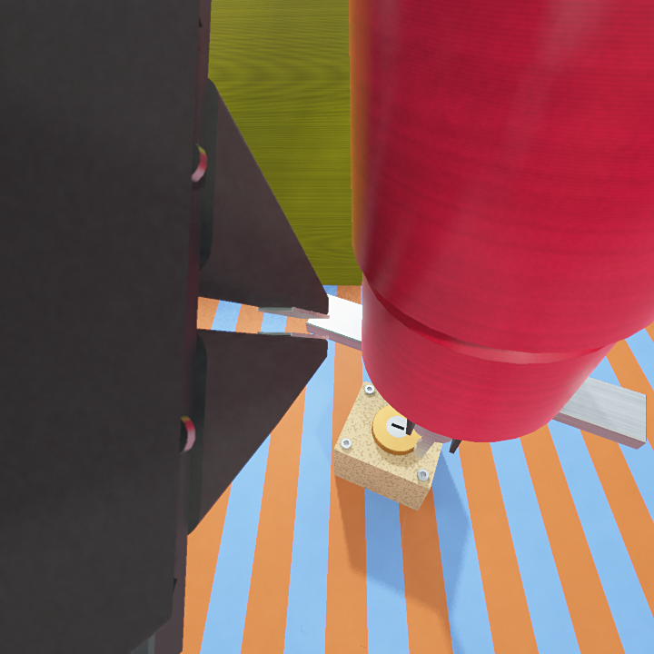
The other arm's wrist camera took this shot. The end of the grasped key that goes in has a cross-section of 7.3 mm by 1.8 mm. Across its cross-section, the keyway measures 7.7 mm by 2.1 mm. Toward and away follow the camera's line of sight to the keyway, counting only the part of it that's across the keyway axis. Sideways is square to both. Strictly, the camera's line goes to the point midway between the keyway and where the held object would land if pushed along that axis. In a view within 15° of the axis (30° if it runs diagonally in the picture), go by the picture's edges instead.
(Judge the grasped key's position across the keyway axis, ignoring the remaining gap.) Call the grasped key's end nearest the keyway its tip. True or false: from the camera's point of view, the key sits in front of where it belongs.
True

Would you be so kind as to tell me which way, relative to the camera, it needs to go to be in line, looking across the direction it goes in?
Away from the camera

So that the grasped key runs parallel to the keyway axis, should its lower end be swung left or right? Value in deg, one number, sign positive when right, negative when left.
7
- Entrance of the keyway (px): (397, 426)
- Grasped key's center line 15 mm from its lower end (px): (423, 443)
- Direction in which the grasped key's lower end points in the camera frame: [-0.10, 0.61, 0.79]
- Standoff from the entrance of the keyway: 2.4 mm
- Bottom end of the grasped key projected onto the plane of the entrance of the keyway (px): (414, 456)
